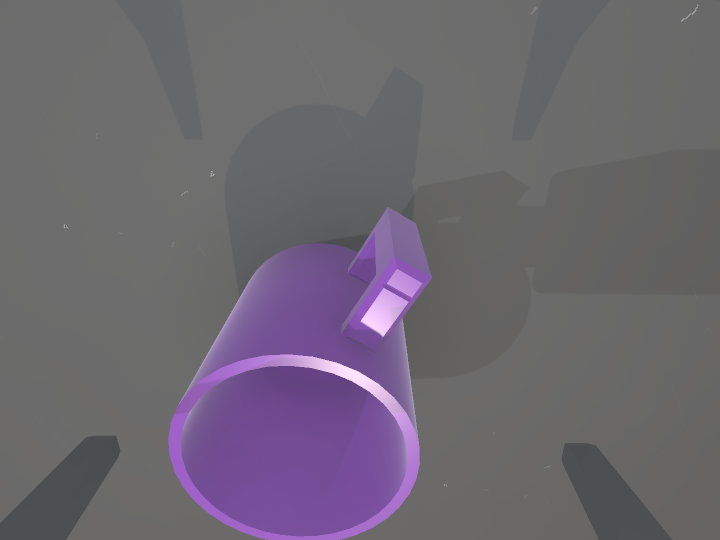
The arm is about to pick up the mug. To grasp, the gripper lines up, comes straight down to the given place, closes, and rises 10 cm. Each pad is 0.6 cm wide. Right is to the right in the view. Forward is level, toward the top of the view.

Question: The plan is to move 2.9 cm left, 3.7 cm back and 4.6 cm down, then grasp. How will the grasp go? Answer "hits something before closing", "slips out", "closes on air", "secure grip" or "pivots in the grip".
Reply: slips out

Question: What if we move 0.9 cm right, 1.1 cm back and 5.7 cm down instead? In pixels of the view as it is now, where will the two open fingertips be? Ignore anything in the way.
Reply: [227, 351] and [523, 355]

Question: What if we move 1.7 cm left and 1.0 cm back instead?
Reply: [60, 472] and [487, 480]

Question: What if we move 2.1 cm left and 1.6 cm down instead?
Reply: [70, 400] and [462, 406]
